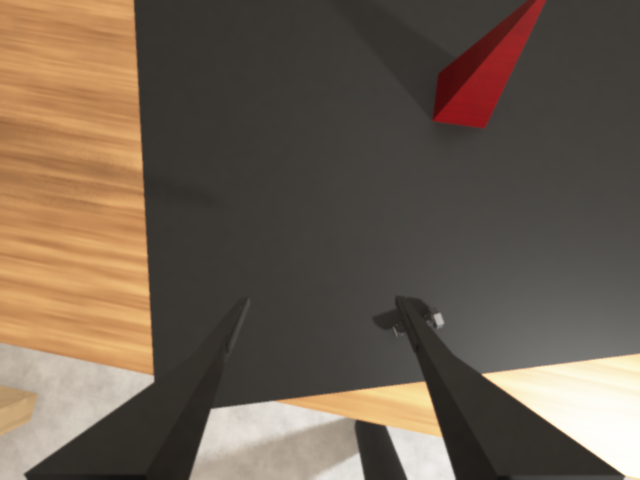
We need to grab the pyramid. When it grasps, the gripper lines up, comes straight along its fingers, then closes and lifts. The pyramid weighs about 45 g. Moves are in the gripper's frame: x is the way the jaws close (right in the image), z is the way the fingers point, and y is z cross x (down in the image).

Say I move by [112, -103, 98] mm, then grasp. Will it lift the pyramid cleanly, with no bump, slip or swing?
Yes.

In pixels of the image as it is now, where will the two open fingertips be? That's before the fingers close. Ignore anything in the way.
[439, 78] and [547, 76]
